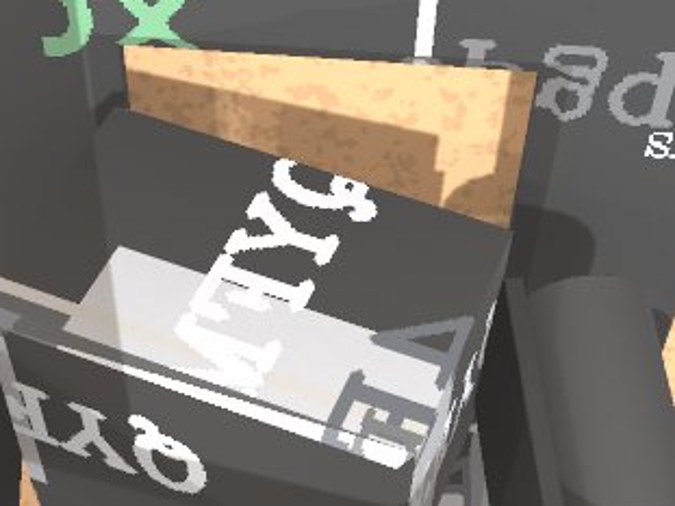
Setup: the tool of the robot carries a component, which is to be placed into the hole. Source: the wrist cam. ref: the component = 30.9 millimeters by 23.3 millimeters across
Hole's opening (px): (324, 194)
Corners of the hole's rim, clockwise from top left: (114, 58), (541, 86), (499, 307), (142, 284)
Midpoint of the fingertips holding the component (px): (252, 340)
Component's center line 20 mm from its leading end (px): (202, 461)
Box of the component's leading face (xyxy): [133, 110, 503, 400]
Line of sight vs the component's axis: 53 degrees
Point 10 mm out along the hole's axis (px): (316, 283)
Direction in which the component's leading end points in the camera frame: [0.36, -0.75, 0.55]
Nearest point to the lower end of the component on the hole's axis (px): (320, 242)
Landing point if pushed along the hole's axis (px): (315, 216)
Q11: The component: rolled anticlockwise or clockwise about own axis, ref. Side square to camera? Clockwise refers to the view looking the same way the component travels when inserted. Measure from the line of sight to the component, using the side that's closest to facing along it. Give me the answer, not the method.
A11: Anticlockwise
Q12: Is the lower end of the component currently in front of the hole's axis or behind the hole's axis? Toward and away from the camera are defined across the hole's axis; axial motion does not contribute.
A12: Behind
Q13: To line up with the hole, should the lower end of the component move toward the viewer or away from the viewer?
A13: Toward
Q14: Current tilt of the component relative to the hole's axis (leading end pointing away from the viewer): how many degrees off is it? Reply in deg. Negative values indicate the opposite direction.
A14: -5
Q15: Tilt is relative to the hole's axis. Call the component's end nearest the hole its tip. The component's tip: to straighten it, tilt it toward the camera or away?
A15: Away, by 5°.
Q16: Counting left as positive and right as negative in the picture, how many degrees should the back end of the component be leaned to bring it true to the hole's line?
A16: -18°
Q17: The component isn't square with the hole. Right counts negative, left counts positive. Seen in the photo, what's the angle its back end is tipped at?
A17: 18°
